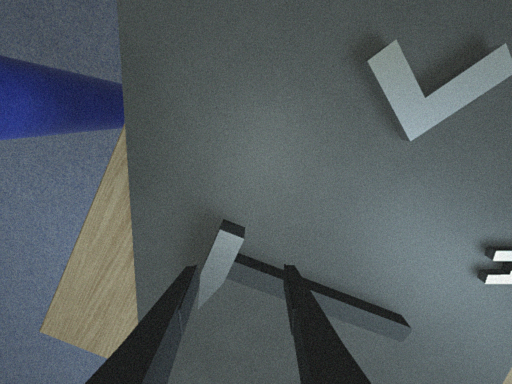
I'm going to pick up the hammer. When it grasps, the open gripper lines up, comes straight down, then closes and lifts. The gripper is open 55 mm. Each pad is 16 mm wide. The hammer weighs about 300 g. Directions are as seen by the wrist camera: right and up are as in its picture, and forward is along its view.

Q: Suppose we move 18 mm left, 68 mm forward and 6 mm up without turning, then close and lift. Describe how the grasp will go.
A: It's held firmly, and lifts cleanly.

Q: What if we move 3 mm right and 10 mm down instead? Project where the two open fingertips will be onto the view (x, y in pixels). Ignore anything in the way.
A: [203, 291] and [288, 290]

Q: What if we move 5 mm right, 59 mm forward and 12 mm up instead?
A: [219, 239] and [281, 238]

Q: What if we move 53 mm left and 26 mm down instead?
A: [116, 314] and [201, 314]

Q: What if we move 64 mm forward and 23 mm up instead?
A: [215, 225] and [275, 225]
